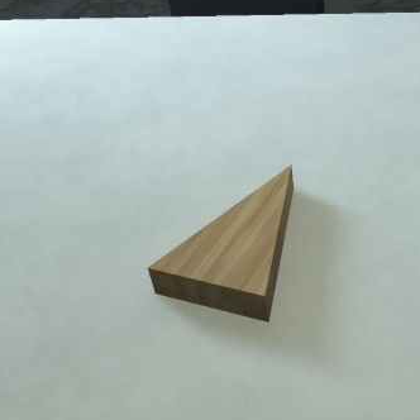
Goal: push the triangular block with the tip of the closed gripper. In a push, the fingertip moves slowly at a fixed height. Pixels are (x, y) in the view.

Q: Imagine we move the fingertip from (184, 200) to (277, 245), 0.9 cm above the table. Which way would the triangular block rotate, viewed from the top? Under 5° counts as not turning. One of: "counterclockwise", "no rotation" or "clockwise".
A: clockwise
